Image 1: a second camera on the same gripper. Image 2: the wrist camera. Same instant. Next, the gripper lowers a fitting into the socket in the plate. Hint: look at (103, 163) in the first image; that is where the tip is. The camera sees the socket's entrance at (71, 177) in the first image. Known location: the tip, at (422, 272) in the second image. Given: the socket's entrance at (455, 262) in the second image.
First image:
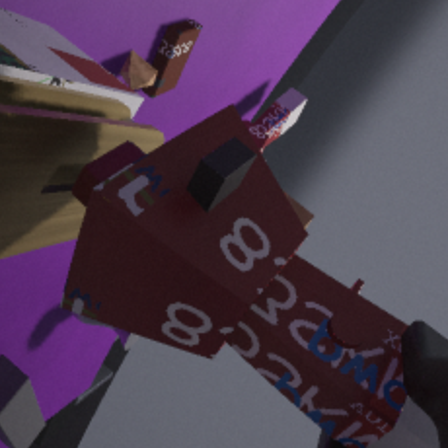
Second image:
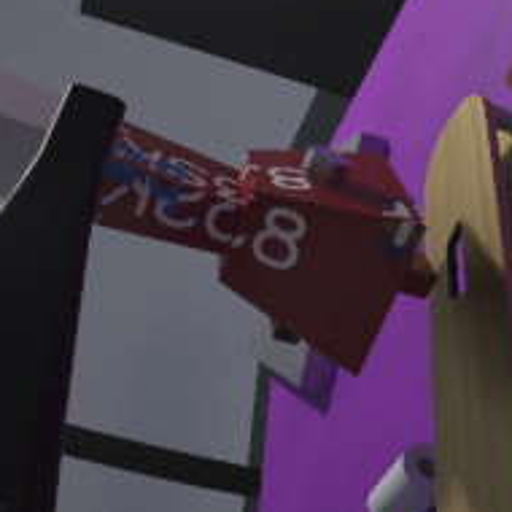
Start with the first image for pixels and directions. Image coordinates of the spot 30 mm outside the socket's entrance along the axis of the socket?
(192, 273)
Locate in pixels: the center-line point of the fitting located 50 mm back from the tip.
(313, 336)
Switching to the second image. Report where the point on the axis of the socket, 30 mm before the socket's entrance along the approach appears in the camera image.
(303, 221)
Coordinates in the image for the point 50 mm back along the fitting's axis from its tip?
(171, 190)
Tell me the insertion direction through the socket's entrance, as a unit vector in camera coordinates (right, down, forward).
[0.91, 0.28, 0.29]
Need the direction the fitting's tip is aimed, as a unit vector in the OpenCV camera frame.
[0.89, 0.32, 0.32]
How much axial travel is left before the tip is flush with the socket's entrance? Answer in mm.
4 mm
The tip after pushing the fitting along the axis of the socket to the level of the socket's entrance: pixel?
(441, 277)
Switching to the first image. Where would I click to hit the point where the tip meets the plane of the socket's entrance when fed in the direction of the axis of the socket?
(88, 151)
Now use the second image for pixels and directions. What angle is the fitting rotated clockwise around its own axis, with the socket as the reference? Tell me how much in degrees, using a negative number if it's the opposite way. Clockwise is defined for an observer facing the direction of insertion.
-28.1
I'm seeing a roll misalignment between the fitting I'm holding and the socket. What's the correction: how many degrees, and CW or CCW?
28.1° CW
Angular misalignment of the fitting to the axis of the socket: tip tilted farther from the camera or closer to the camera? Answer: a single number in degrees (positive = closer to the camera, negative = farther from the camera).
-1.9
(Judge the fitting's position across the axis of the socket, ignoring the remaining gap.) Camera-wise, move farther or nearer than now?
Nearer
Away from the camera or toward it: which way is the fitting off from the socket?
away
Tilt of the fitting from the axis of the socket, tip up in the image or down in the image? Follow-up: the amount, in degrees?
Down, 2.4 deg
